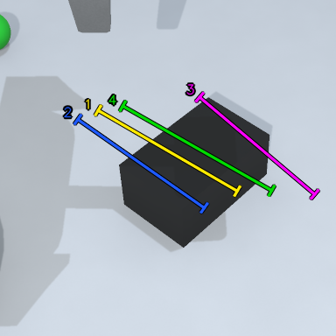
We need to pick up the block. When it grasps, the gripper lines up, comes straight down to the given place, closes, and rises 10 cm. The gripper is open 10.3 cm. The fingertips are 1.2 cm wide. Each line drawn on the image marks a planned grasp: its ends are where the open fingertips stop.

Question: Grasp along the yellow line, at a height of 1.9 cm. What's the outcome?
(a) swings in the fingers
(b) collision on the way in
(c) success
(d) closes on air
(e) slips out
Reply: c
